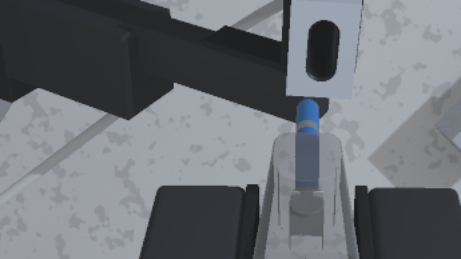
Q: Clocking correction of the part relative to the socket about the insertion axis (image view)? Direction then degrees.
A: CW 3 deg

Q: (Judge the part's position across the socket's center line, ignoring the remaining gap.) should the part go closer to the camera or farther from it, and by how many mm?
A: closer to the camera, 0.9 mm

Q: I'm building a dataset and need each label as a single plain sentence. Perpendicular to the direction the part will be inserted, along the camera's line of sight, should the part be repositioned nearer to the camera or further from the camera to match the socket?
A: It should be repositioned nearer to the camera.

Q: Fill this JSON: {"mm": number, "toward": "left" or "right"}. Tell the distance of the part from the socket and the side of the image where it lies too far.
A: {"mm": 2.7, "toward": "left"}

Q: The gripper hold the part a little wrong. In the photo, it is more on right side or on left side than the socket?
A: Left side

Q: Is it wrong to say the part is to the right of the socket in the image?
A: Yes
